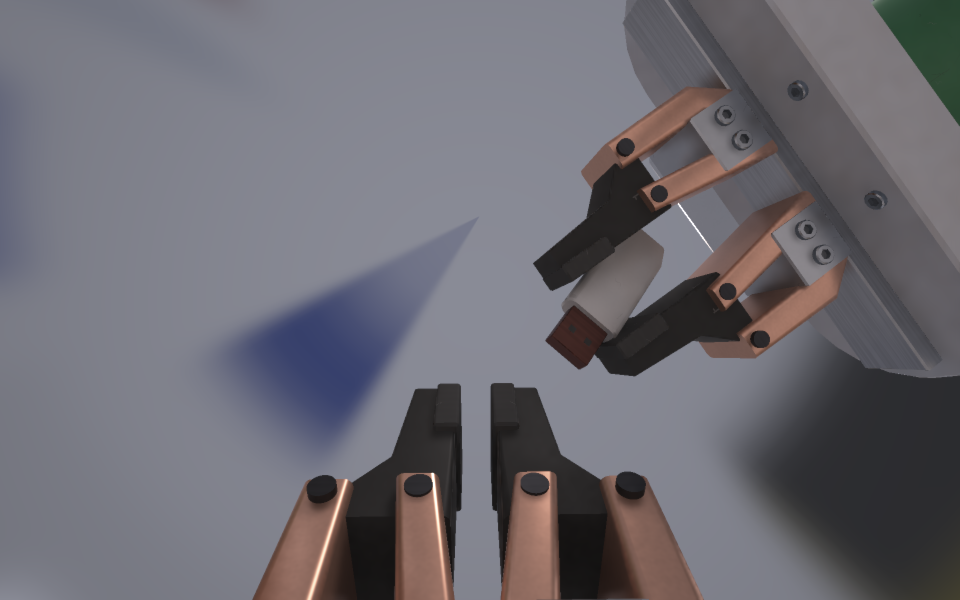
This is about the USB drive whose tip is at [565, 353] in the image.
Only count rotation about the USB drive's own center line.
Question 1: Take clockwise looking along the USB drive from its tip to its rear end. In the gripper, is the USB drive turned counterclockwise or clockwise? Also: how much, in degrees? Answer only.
7° counterclockwise
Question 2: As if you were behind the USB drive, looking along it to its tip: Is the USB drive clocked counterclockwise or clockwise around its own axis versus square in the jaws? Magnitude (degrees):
7° clockwise
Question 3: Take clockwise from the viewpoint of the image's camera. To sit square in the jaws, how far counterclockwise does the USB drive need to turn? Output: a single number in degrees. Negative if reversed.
-7
